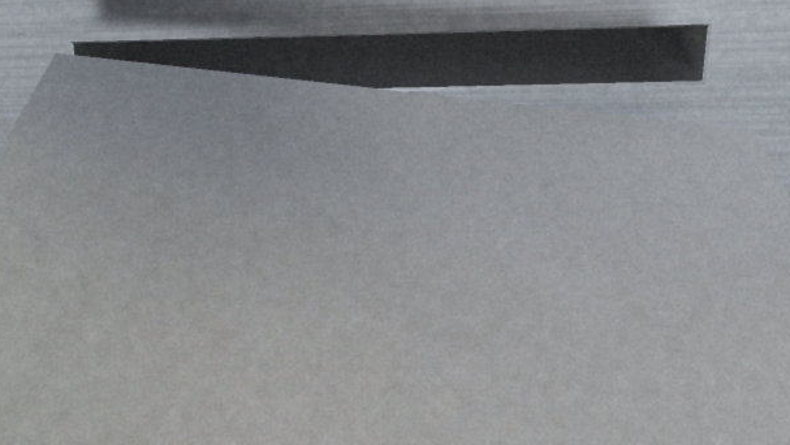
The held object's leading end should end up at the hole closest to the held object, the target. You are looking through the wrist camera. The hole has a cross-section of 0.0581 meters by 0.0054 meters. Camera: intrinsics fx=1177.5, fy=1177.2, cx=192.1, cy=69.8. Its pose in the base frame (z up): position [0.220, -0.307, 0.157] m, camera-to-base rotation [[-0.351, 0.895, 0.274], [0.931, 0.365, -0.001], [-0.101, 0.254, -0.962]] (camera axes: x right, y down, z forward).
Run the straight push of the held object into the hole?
No. Swing the held object's back end 4° to the right and 5° nearer to the camera, pivoting on its leading end. Twist it 7° anticlockwise, as seen from its back end. Then guide it straight in.
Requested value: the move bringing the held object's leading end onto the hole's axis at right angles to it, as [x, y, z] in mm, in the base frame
[0.1, 0.0, 0.0]
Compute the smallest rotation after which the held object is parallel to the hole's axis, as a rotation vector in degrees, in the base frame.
[-1, -6, 0]
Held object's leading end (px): (389, 113)
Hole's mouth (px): (381, 62)
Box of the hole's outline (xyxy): [72, 26, 708, 96]
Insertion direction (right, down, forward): [0.09, -0.37, 0.92]
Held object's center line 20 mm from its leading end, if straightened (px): (407, 231)
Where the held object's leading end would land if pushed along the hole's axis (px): (381, 62)
